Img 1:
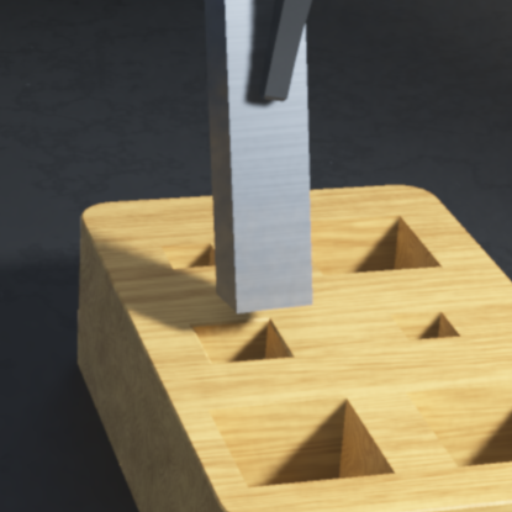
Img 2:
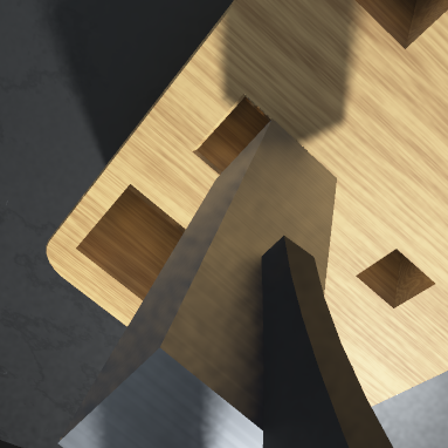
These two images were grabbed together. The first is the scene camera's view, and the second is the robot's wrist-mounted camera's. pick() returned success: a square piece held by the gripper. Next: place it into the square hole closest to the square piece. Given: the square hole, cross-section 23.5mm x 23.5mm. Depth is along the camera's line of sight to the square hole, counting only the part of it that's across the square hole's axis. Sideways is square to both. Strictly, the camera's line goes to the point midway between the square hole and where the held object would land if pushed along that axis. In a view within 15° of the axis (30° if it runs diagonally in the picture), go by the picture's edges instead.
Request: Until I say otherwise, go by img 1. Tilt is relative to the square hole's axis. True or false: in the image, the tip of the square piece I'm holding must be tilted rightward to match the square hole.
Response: False
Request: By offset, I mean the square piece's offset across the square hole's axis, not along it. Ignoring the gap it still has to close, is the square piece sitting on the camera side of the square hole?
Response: No
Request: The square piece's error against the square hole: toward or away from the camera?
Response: Away
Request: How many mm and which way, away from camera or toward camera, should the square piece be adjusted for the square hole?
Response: 7.7 mm toward the camera.
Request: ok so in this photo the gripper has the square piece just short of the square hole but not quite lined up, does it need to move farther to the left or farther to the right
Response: farther to the left
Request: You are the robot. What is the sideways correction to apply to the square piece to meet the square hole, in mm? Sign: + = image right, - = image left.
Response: -5.8 mm
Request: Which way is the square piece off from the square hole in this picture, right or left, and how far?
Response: Right, 5.8 mm
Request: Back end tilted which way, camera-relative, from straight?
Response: Away from the camera.
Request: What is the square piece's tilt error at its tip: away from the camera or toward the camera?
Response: The tip is off by 11° toward the camera.
